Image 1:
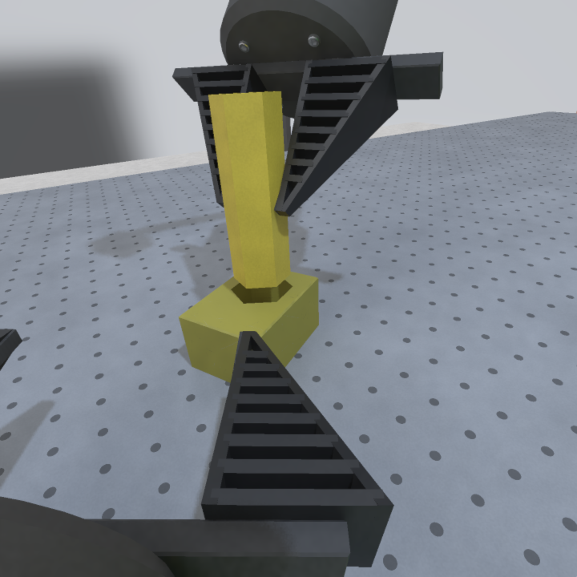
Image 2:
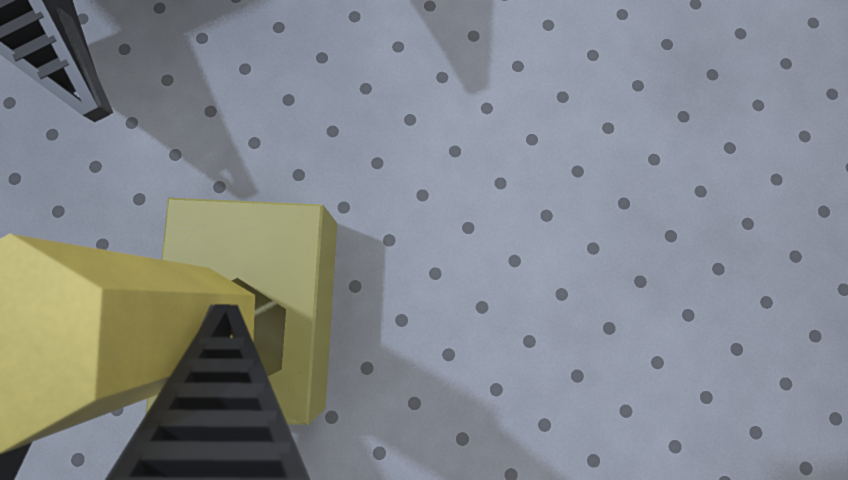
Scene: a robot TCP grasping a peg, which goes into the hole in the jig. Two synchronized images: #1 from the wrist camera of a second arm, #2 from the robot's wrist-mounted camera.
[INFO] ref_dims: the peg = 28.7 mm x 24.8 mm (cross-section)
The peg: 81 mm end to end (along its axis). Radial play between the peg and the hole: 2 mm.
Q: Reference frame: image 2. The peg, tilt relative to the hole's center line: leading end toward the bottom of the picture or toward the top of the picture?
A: Up
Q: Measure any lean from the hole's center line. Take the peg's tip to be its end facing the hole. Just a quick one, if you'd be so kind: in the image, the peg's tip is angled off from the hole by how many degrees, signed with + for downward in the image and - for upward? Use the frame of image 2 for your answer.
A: -2°
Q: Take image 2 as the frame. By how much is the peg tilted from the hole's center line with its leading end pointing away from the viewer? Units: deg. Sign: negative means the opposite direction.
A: 1
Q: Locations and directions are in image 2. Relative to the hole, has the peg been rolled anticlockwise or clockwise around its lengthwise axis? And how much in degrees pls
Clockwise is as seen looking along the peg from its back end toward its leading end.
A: 2° anticlockwise
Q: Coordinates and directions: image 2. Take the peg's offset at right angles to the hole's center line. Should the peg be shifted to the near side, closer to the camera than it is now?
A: Yes
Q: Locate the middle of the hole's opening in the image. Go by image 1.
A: [261, 287]
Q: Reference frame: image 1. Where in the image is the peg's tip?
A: [262, 275]
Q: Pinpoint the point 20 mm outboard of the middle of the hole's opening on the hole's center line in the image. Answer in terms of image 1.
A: [258, 254]
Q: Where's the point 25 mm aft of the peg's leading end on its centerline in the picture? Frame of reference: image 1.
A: [257, 228]
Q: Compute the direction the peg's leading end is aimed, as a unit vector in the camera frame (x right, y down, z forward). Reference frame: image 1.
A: [0.04, 0.87, 0.49]
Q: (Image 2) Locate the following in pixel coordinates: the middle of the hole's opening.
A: [232, 336]
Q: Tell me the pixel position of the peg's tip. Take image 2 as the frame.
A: [206, 322]
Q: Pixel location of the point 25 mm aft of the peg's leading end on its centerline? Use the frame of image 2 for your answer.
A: [169, 325]
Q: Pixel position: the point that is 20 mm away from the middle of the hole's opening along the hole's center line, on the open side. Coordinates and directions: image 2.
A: [208, 338]
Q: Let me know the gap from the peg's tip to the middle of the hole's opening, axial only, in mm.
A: 10.3
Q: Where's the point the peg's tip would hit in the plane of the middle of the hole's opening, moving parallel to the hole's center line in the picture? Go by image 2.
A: [219, 322]
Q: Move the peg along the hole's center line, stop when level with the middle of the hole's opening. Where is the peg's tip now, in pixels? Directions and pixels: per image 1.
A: [264, 293]
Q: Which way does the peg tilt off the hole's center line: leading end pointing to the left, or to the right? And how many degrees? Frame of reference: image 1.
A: 1° left
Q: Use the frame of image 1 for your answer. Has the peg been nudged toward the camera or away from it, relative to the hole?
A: Toward it
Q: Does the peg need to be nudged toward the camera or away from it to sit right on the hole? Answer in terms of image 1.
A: Away from it
